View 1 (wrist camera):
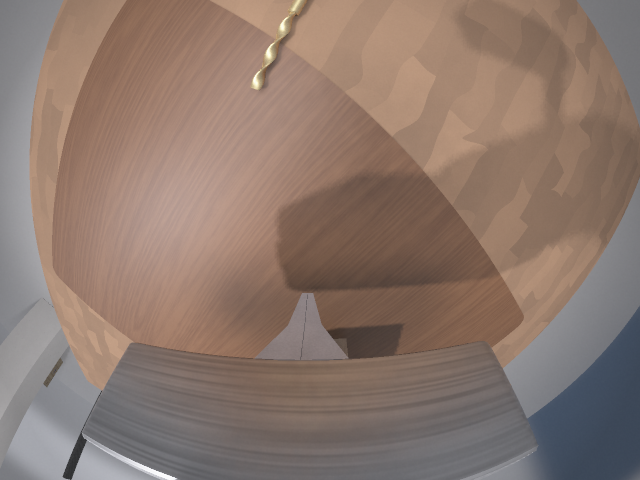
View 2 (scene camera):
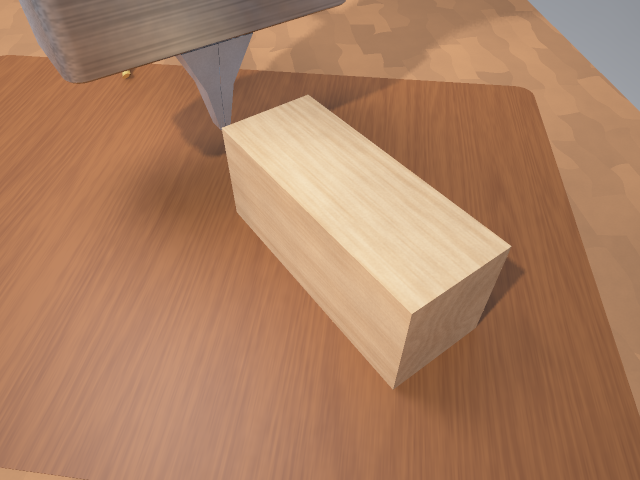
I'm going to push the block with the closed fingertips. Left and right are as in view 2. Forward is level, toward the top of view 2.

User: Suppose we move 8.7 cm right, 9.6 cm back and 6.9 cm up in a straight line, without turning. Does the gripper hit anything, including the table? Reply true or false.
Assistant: true
